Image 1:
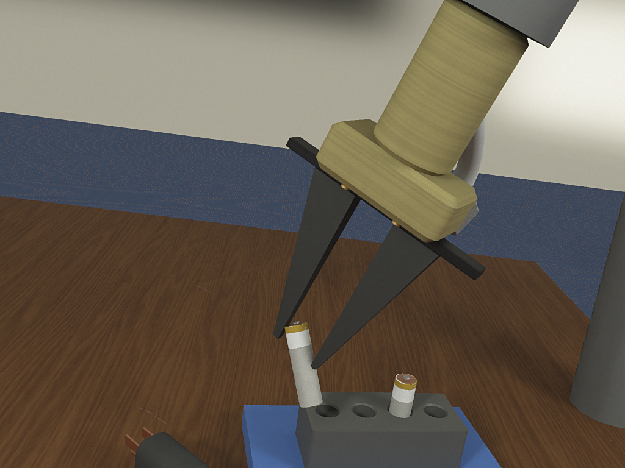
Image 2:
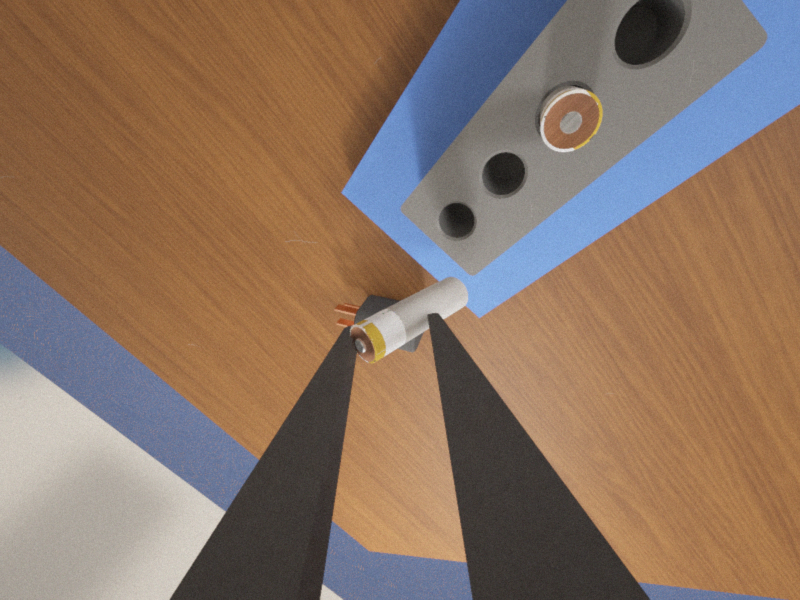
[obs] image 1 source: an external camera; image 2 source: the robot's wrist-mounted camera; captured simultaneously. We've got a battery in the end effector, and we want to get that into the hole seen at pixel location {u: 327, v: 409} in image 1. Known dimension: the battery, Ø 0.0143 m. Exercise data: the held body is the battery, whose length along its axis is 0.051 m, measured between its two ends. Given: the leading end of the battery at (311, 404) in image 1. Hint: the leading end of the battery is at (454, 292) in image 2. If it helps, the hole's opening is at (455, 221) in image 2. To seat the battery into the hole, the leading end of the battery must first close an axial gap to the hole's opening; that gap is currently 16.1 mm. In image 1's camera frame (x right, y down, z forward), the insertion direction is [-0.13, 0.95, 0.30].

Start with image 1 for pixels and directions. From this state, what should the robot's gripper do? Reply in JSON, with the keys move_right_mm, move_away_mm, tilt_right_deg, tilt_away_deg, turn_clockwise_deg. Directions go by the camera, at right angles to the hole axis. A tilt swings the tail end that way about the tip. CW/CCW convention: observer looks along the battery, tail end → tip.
{"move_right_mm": 10.2, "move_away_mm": 22.9, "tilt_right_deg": 20, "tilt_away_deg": -18, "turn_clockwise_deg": 0}
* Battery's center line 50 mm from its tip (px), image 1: (295, 323)
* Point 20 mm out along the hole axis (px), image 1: (331, 382)
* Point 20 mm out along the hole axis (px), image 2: (445, 240)
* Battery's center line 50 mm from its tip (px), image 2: (362, 344)
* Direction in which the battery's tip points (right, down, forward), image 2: [0.73, -0.37, 0.57]
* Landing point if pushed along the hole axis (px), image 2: (461, 274)
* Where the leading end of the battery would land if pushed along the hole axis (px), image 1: (308, 427)
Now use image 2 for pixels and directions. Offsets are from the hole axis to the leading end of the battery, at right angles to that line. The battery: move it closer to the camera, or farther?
Closer
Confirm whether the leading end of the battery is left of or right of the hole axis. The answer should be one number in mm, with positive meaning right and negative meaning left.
+11.7
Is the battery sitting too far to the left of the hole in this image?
No
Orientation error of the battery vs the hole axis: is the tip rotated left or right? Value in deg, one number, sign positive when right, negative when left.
+26
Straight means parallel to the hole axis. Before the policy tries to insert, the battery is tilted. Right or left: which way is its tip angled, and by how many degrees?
Right, 26 degrees
